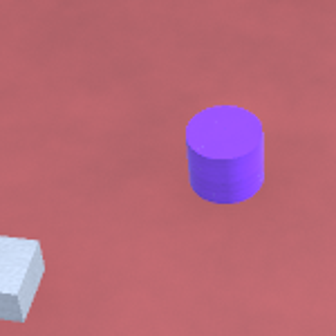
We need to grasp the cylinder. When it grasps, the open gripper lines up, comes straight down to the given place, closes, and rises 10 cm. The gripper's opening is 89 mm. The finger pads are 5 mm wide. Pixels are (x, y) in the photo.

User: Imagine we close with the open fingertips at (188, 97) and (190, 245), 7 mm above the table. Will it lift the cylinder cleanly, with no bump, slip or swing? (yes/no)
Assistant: no
